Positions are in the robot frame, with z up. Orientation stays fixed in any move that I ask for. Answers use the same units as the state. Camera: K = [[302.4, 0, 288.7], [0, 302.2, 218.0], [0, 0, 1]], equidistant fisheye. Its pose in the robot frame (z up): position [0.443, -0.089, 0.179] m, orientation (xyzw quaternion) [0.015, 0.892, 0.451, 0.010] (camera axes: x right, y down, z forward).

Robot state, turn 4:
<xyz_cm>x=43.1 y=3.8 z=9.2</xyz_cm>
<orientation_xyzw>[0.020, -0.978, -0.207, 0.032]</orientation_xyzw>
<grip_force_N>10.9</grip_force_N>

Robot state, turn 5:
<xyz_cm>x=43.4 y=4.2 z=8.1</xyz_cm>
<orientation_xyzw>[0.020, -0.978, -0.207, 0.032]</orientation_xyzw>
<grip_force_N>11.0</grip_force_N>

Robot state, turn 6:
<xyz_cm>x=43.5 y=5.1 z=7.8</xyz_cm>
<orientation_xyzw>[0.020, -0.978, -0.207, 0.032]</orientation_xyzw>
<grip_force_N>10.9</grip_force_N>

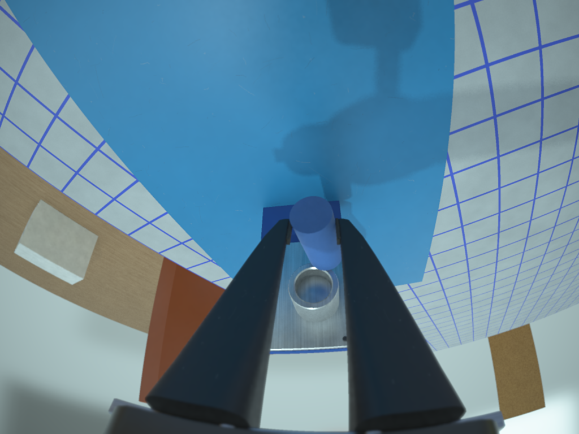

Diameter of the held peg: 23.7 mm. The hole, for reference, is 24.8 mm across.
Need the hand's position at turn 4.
x=43.1 y=3.8 z=9.2
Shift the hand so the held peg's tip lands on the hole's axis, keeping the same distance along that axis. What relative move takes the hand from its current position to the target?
x=1.0 y=0.1 z=2.1
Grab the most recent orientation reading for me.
[0.020, -0.978, -0.207, 0.032]
